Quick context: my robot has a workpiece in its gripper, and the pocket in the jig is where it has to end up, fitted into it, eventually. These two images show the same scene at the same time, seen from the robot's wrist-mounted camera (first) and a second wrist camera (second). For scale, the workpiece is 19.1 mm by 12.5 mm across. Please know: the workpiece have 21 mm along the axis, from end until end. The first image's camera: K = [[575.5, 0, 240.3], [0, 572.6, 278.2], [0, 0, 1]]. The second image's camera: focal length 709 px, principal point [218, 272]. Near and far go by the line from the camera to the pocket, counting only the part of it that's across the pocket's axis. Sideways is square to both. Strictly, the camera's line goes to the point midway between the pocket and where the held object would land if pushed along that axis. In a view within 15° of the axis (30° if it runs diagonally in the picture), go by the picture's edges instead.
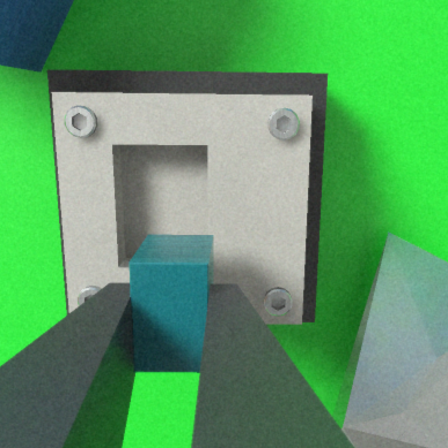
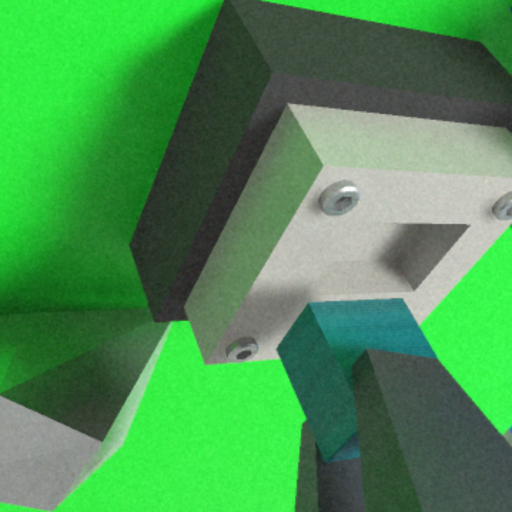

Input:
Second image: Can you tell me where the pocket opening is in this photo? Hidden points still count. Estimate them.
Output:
[388, 260]

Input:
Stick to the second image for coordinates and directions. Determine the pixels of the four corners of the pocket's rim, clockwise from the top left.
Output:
[356, 221], [471, 224], [414, 291], [305, 296]

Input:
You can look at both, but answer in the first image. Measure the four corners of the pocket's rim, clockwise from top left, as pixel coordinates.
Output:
[112, 144], [207, 145], [208, 268], [118, 267]

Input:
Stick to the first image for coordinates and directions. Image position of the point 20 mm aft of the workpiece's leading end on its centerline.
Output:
[170, 317]

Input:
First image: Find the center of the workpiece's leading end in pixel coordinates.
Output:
[181, 281]

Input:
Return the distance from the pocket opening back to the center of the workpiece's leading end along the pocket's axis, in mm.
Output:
9.4 mm

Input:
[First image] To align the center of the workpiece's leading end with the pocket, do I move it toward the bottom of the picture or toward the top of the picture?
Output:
Up

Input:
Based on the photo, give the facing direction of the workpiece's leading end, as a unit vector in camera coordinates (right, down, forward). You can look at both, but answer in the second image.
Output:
[-0.31, -0.76, 0.57]

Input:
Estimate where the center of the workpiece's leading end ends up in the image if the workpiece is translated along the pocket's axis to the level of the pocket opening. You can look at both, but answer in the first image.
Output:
[185, 268]

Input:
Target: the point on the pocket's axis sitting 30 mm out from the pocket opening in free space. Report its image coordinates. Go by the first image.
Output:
[137, 240]

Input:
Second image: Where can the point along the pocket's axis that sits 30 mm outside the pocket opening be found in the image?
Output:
[475, 406]

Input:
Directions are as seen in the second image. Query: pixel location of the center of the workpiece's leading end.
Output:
[338, 322]

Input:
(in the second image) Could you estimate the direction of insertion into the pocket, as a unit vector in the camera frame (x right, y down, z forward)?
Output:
[-0.31, -0.76, 0.57]

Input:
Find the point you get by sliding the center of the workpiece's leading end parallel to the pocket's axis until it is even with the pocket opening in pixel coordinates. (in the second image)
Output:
[316, 278]

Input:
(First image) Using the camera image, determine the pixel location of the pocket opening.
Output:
[161, 208]

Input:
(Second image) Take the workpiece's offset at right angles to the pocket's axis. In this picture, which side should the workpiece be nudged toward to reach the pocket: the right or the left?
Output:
It should be nudged toward the right.

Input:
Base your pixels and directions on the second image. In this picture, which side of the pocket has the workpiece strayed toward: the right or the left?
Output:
It has strayed toward the left.

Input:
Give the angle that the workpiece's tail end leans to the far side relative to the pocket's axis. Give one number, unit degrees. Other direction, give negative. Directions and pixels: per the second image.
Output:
0.0

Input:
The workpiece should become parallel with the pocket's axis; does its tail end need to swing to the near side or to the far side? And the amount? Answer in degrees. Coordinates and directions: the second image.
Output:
0.0°

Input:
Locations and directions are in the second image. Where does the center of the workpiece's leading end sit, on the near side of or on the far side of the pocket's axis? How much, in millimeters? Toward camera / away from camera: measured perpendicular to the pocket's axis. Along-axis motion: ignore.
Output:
Near side, 6.0 mm
